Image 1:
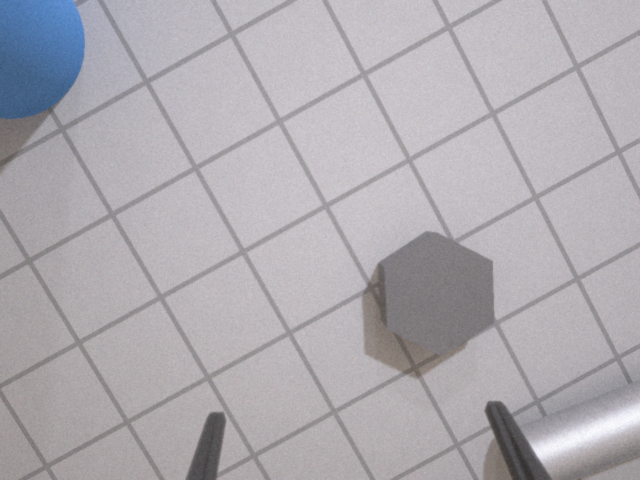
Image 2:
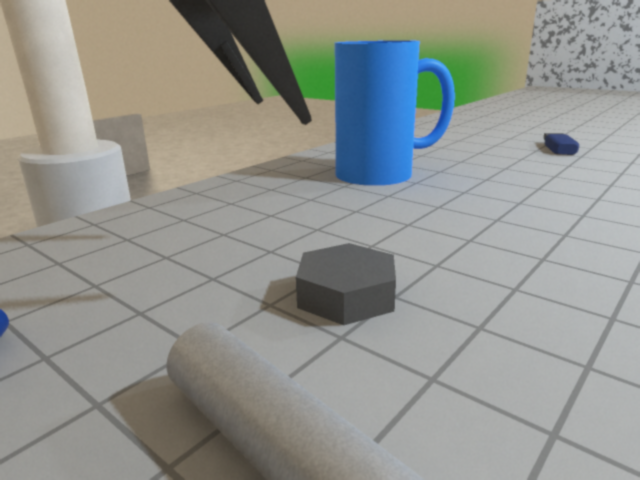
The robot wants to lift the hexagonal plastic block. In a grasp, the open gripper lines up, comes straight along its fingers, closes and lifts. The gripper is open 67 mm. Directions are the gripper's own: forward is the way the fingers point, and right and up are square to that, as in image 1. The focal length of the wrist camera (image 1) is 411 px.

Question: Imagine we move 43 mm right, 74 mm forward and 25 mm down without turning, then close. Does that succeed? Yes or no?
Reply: Yes

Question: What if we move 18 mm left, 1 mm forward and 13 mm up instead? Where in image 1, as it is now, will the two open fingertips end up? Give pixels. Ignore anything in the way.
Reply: [142, 380] and [421, 369]

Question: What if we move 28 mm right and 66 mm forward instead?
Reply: [324, 259] and [494, 253]

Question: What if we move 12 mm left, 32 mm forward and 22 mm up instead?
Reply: [189, 271] and [419, 264]
